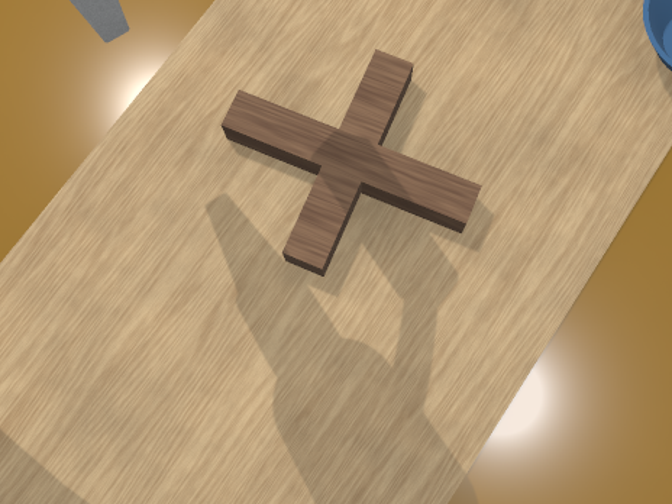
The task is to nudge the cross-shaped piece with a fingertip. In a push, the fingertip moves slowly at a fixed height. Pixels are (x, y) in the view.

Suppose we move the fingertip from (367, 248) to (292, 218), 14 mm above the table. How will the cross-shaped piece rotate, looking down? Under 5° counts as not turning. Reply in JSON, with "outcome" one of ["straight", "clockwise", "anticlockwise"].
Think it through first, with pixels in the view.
In the view, it goes mostly left.
The center of mass is at (350, 161).
The push's line passes below the center of mass.
Pushing left, below the center of mass, turns it clockwise.
Answer: {"outcome": "clockwise"}
